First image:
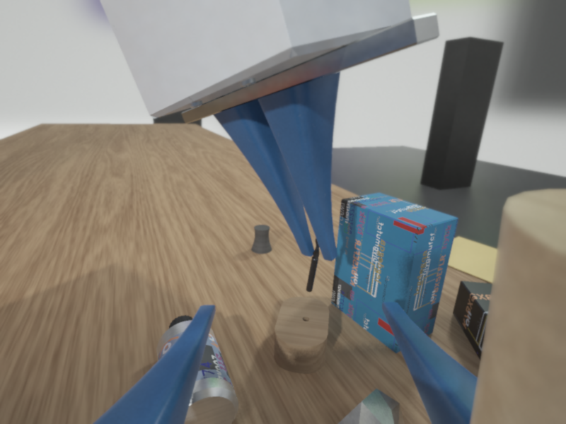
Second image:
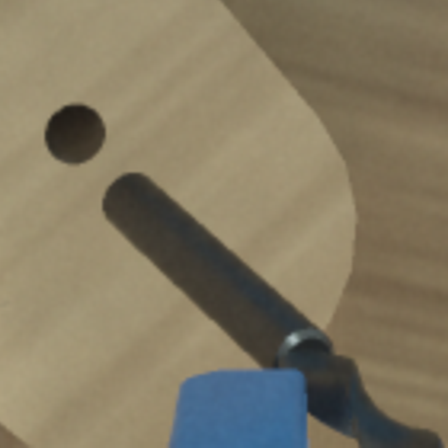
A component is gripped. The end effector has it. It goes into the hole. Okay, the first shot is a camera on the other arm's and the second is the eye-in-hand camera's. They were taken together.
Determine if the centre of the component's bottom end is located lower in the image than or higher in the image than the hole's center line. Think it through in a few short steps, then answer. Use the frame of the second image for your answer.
Leading end at (127, 198), hole at (75, 134)
Gap along the axis ≈ 17.3 mm
Pushed straight in, it lands at (76, 123)
Its miss has a component of 11.0 px up in the image
Scale that way ≈ 16.48 px/mm
Offset = 11.0 / 16.48 = 0.7 mm
So: higher
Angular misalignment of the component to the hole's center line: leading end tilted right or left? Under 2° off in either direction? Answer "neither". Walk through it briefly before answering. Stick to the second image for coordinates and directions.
Leading end at (127, 198)
30 mm back along its center line: (388, 438)
If it were straight, that would be at (249, 379)
The difference has a component of 145.2 px right
At about 22.08 px/mm, that's 145.2 / 22.08 = 6.6 mm
Its back end leans asin(6.6 / 30) = 13° that way, so its leading end points left
So: left
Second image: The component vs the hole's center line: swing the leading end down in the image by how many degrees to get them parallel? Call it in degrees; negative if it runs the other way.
7
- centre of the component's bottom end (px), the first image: (309, 290)
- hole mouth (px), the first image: (305, 319)
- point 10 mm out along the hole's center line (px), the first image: (307, 302)
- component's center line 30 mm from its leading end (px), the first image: (317, 243)
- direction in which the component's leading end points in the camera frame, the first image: [-0.09, 0.83, 0.54]
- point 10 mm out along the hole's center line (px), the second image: (103, 176)
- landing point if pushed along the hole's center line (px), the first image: (306, 318)
